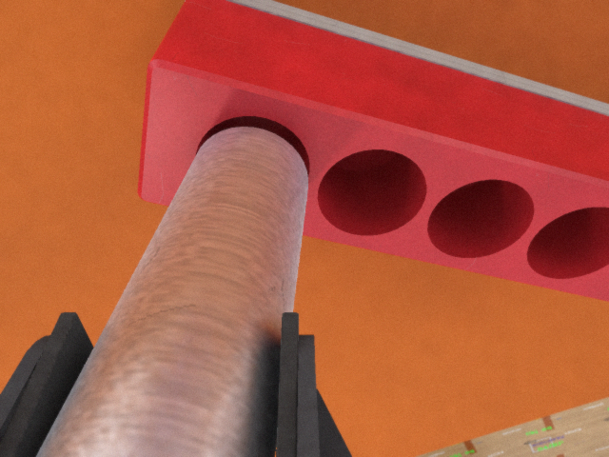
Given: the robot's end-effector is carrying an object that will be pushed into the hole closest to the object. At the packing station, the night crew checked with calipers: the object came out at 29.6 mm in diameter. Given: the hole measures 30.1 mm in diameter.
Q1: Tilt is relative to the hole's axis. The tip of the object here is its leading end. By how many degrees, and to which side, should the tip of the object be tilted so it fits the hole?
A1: 5° to the left
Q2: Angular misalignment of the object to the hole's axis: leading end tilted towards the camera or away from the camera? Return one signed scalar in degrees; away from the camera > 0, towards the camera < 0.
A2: 5
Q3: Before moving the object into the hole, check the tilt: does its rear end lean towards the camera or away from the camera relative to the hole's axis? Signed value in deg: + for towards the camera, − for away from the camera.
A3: 5
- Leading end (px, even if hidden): [251, 177]
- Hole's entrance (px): [252, 167]
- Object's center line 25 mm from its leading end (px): [233, 236]
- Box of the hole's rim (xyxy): [195, 116, 309, 210]
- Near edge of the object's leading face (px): [258, 131]
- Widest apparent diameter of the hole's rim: 115 px
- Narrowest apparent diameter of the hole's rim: 94 px
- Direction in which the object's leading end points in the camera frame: [0.07, -0.59, 0.80]
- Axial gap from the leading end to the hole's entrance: 4.5 mm
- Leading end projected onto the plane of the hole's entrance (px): [252, 167]
